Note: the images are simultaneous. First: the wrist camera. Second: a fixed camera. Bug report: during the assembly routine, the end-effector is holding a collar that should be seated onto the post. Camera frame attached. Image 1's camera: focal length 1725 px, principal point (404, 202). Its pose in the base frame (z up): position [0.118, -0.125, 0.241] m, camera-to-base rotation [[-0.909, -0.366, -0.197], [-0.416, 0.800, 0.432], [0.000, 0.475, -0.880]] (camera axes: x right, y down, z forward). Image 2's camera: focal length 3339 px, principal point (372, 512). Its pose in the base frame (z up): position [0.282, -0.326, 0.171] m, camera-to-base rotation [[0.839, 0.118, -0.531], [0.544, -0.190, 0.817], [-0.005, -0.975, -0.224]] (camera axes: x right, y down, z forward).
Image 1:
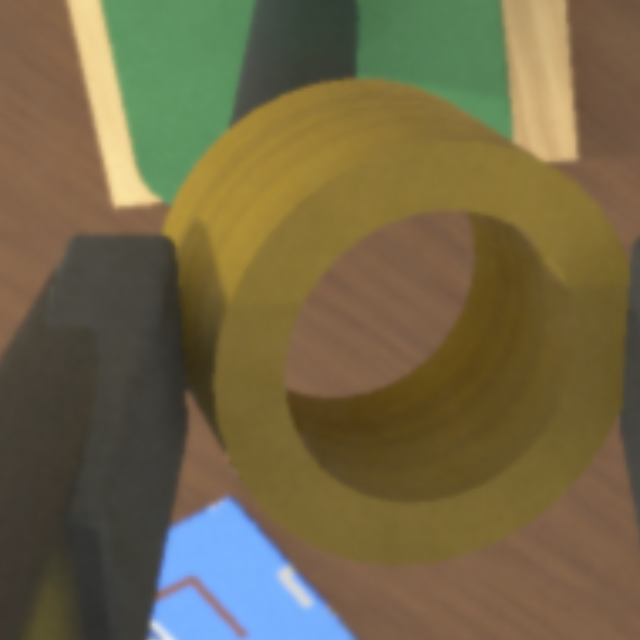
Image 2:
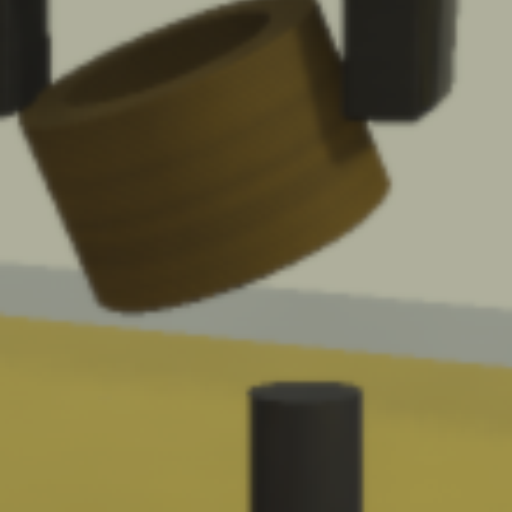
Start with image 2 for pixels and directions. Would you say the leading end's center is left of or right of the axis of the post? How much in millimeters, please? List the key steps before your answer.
Leading end at (243, 241), post at (305, 391)
Gap along the axis ≈ 14.8 mm
Pushed straight on, it lands at (245, 389)
Its miss has a component of 59.0 px left
Scale that way ≈ 10.05 px/mm
Offset = 59.0 / 10.05 = 5.9 mm
=> Left, 5.9 mm
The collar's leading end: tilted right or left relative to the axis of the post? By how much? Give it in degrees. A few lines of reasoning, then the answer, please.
Leading end at (243, 241)
10 mm back along its center line: (205, 150)
If it were straight, that would be at (242, 140)
The difference has a component of 37.0 px left
At about 10.23 px/mm, that's 37.0 / 10.23 = 3.6 mm
Its back end leans asin(3.6 / 10) = 21° that way, so its leading end points right
=> Right, 21 degrees
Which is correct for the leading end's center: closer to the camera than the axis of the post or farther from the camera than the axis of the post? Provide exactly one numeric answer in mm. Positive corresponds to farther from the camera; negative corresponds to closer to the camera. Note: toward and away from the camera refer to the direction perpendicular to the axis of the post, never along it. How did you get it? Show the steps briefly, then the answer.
Image 2: leading end at (243, 241), post at (305, 391)
Image 1: leading end at (348, 270), post at (284, 183)
Let g be the gap along the axis, d the offset away from image 2's camera, and s the offset to the right in image 2
s ≈ -5.9 mm
In image 2 it looks 14.8 mm out along the axis: 0.98 g + 0.19 d = 14.8
In image 1 it looks 6.2 mm out along the axis: 0.47 g + 0.84 d + 0.28 s = 6.2
Solving: g = 14.9 mm, d = 1.0 mm
=> +1.0
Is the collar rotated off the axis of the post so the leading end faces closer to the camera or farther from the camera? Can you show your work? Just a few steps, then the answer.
If it were straight, the collar would be seen about 82° from end-on
It's seen about 75° from end-on
Its back end leans 82 - 75 = 7° closer to the camera, so its leading end points farther from the camera
=> Farther
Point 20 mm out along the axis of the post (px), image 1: (268, 304)
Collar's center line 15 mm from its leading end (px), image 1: (411, 335)
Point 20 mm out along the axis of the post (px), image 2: (303, 190)
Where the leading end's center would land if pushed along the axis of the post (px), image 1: (352, 183)
